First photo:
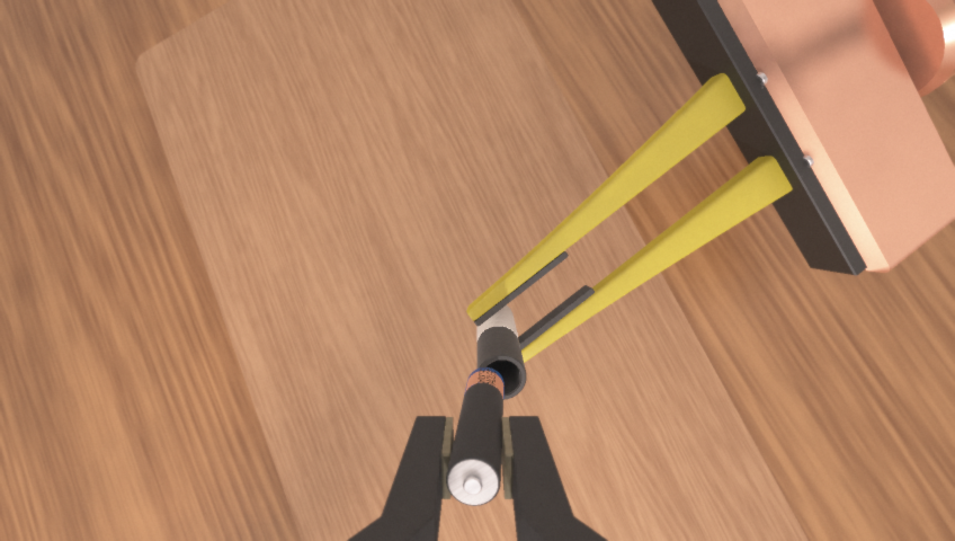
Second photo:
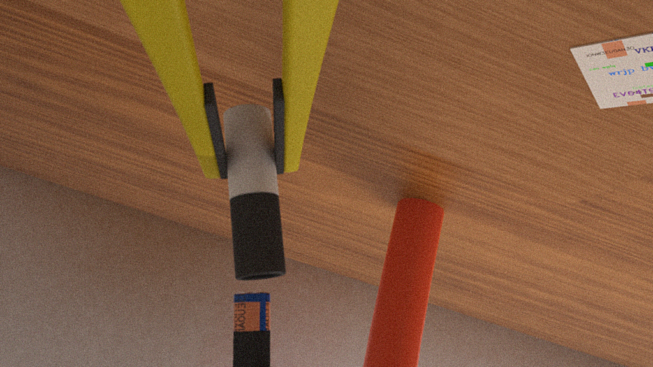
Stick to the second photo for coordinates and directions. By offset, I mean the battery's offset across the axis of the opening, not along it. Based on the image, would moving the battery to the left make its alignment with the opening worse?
Yes
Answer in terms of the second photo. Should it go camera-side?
Yes.
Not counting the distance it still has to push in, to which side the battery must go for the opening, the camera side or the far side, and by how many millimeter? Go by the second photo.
To the camera side, 4 mm.
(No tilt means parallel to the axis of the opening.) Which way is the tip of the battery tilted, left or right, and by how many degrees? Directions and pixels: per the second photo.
Right, 5 degrees
